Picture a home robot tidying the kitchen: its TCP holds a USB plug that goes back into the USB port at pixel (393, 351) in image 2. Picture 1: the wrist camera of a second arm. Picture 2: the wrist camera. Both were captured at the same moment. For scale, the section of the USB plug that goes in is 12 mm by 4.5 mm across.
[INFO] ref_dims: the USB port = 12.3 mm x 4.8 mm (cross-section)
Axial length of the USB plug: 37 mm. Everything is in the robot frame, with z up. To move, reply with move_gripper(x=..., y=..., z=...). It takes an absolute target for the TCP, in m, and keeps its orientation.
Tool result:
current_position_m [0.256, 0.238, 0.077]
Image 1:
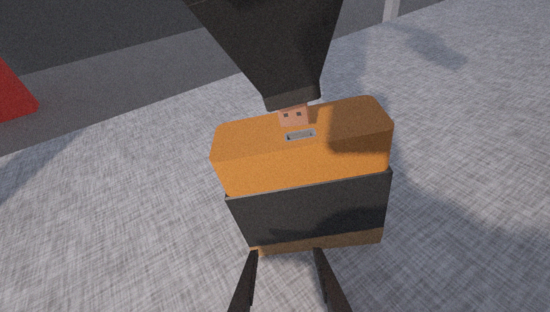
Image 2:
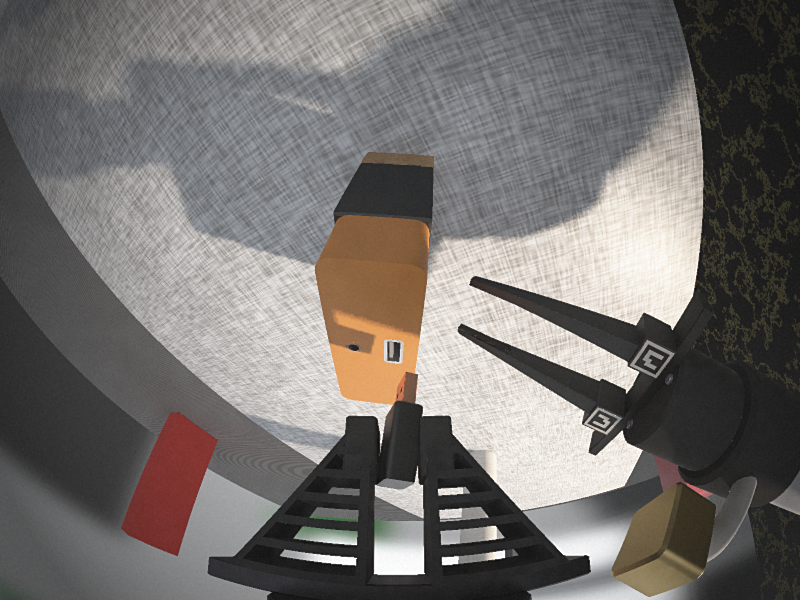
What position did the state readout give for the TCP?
[0.256, 0.238, 0.077]
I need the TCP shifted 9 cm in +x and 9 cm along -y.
move_gripper(x=0.346, y=0.148, z=0.077)
